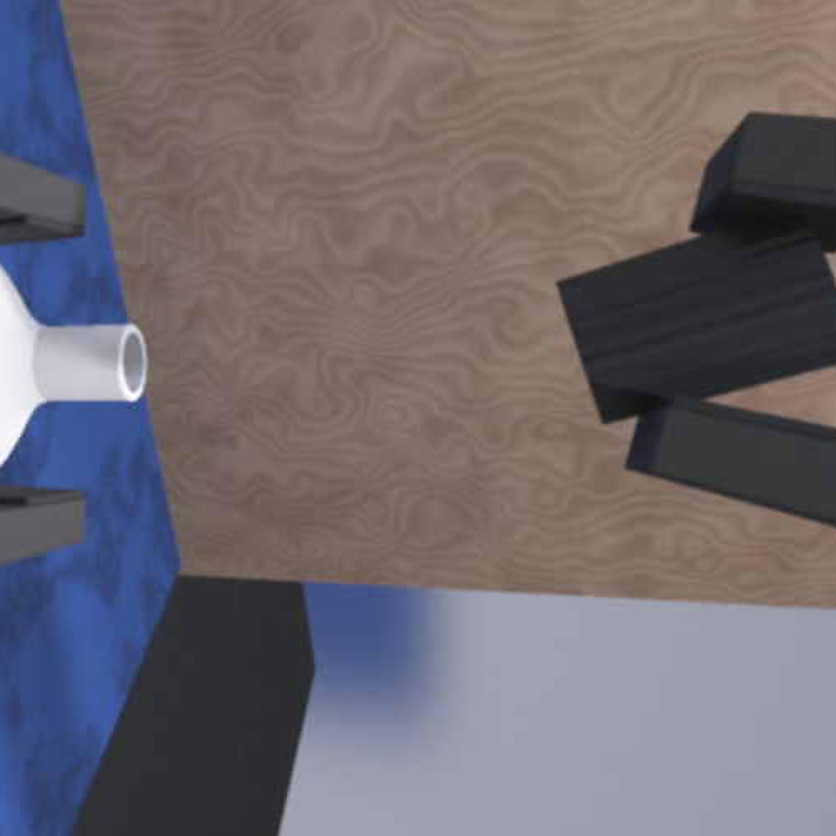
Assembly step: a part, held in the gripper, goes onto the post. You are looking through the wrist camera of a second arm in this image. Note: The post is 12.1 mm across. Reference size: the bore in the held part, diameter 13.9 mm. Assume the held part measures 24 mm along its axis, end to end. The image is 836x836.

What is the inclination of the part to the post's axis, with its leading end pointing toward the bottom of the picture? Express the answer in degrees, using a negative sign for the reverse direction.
17
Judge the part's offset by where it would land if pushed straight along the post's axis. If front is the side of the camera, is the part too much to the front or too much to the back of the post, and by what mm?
Too much to the front, 16 mm.
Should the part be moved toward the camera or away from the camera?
away from the camera
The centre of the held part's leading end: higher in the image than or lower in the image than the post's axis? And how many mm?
higher, 1 mm
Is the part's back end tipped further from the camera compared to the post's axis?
no
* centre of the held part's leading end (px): [578, 353]
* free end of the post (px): [133, 362]
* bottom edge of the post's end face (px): [133, 400]
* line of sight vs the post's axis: 69°
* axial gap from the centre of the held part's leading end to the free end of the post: 63 mm
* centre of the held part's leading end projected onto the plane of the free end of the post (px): [94, 359]
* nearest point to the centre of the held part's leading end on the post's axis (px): [573, 357]
